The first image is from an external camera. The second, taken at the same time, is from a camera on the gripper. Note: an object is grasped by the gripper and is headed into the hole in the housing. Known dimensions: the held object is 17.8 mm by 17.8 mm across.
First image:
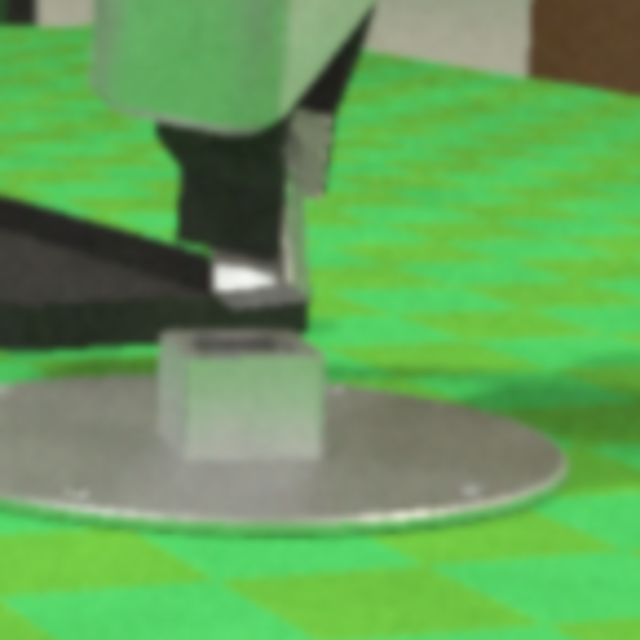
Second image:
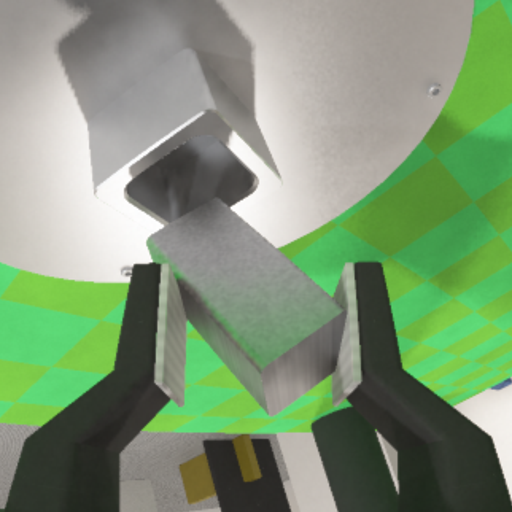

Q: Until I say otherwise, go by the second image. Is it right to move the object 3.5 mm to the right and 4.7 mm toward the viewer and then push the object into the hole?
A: Not yet. Tilt the object's back end 21.4 deg to the left and 10.3 deg away from the viewer, pivoting on its tip. Roll it 28.6 deg anticlockwise, as seen from its back end. Then make that move, and push it straight in.
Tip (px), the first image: (261, 295)
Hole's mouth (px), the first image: (242, 343)
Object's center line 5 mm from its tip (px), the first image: (260, 273)
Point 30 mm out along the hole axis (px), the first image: (246, 208)
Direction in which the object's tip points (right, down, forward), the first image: [0.02, 0.96, -0.27]
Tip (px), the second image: (191, 247)
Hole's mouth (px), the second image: (192, 188)
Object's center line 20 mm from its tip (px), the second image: (247, 305)
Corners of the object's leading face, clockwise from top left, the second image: (143, 238), (220, 195), (232, 255), (165, 296)
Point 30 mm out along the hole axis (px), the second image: (227, 308)
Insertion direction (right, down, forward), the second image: [-0.28, -0.85, 0.45]
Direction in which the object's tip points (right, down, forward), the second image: [-0.60, -0.61, 0.53]
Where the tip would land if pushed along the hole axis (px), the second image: (181, 206)
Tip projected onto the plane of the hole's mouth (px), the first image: (259, 347)

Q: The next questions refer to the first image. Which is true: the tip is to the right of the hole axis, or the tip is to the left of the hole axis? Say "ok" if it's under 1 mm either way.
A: Right

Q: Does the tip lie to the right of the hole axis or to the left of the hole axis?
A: Right

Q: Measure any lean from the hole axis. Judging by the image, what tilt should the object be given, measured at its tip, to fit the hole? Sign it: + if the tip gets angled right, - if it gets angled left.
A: -4.5°

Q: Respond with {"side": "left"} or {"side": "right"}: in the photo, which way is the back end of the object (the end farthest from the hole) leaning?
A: {"side": "left"}
